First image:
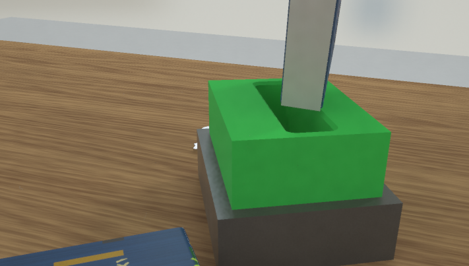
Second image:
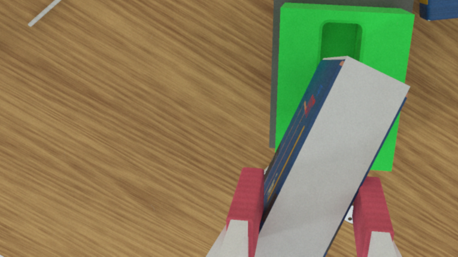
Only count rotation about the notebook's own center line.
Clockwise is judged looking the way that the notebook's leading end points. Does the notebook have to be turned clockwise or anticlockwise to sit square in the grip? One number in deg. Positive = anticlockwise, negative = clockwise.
22
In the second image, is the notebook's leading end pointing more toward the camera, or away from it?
away
